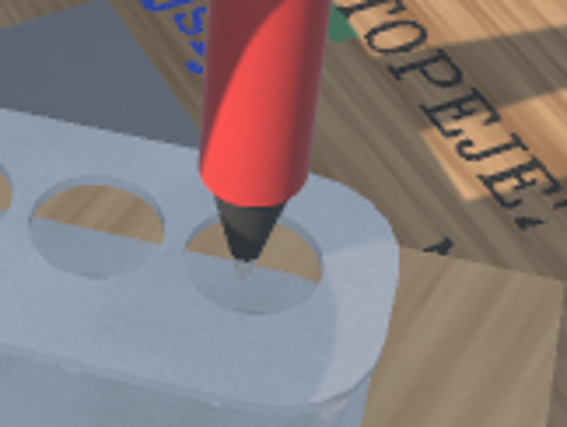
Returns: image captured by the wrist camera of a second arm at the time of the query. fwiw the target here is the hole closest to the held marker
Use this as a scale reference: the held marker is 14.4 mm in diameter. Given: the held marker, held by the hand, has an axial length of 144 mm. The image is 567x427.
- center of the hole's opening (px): (253, 259)
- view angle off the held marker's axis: 41°
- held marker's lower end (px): (242, 275)
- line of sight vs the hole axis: 41°
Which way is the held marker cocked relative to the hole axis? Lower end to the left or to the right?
right
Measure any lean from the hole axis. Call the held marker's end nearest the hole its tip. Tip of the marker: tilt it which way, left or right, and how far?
2° to the left
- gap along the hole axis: 0.2 mm
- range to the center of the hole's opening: 23.1 cm
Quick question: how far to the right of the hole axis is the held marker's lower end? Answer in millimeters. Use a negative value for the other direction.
-1.1
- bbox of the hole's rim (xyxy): [183, 208, 323, 314]
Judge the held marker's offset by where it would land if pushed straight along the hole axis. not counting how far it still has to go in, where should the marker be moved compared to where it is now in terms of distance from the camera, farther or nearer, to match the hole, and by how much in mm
farther, 3.3 mm
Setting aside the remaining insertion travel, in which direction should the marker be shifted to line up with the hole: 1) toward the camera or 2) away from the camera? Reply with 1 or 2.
2
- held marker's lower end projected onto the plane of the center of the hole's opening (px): (242, 276)
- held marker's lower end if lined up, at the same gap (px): (253, 259)
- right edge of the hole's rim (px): (323, 270)
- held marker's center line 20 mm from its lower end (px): (252, 176)
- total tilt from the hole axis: 2°
